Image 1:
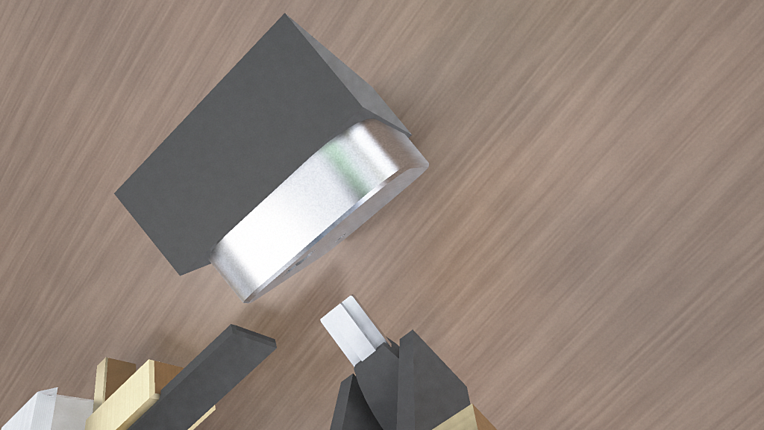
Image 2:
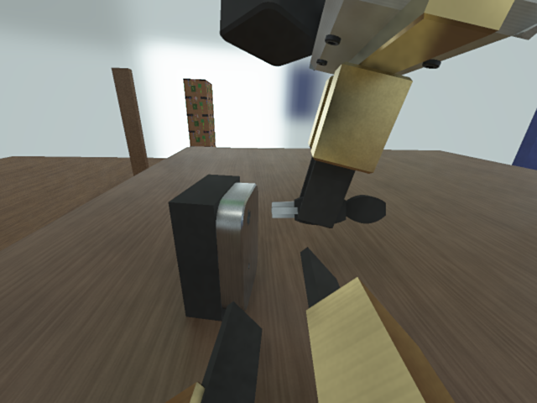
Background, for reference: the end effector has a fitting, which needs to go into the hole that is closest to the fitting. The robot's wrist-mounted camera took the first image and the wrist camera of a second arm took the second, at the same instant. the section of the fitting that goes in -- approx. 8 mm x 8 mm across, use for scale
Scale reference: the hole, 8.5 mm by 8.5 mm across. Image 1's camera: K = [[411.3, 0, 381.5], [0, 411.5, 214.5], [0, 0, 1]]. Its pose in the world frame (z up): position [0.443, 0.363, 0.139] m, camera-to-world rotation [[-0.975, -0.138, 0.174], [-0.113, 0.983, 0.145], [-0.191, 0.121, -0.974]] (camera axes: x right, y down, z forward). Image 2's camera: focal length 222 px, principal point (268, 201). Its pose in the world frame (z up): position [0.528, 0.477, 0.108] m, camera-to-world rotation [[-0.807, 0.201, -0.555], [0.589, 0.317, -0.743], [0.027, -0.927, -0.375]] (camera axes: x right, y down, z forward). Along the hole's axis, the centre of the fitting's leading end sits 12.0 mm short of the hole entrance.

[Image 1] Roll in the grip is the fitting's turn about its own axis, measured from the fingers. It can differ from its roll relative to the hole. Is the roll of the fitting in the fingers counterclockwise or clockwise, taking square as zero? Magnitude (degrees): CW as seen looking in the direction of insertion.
clockwise, 15°

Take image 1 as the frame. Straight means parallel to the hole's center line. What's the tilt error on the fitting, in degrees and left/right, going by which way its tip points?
2° right

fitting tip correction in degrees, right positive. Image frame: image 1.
-2

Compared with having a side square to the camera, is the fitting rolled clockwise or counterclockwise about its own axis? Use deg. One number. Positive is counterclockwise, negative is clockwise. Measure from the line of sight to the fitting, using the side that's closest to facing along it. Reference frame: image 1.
11

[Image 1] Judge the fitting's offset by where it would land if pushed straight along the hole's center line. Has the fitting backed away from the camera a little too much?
No

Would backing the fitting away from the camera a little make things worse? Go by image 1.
No

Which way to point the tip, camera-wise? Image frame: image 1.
Toward the camera.

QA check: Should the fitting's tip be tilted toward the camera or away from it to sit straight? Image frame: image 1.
The tip should be tilted 5° toward the camera.

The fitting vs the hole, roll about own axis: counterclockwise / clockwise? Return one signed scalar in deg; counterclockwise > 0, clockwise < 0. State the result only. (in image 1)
-15
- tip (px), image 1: (336, 306)
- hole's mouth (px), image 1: (299, 262)
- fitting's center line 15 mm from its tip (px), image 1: (382, 367)
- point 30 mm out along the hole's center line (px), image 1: (388, 372)
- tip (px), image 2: (272, 209)
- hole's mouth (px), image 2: (248, 217)
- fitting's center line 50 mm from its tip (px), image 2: (375, 208)
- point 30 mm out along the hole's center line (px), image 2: (307, 221)
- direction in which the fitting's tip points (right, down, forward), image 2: [-0.99, 0.01, 0.14]
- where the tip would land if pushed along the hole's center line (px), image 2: (249, 207)
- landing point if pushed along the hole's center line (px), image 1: (299, 260)
